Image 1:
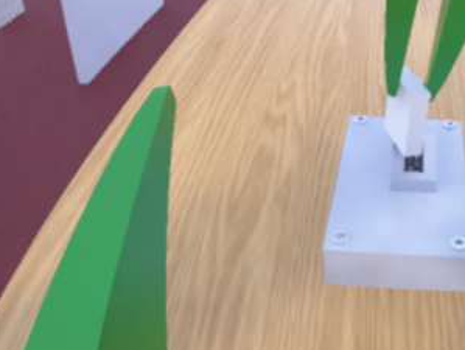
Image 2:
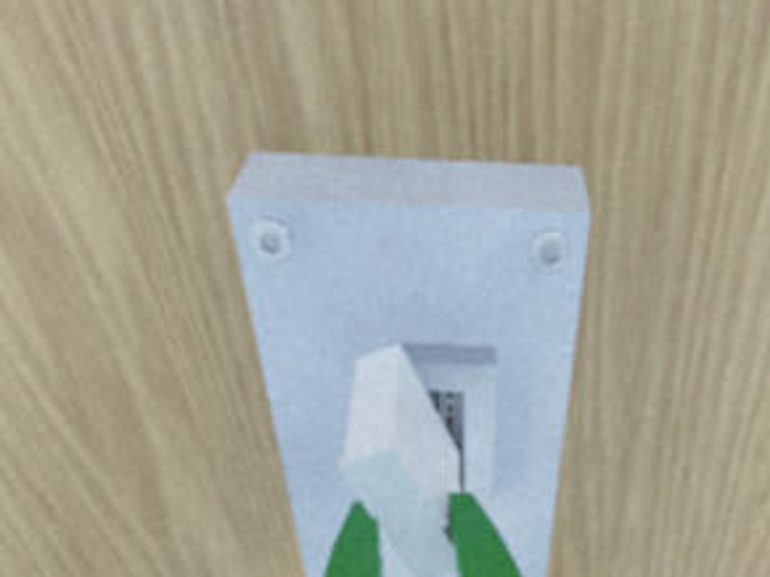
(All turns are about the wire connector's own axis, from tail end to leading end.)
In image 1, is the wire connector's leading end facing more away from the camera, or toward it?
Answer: Away

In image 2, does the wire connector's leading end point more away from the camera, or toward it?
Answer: Away

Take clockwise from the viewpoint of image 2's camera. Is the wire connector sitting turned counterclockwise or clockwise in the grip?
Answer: Counterclockwise
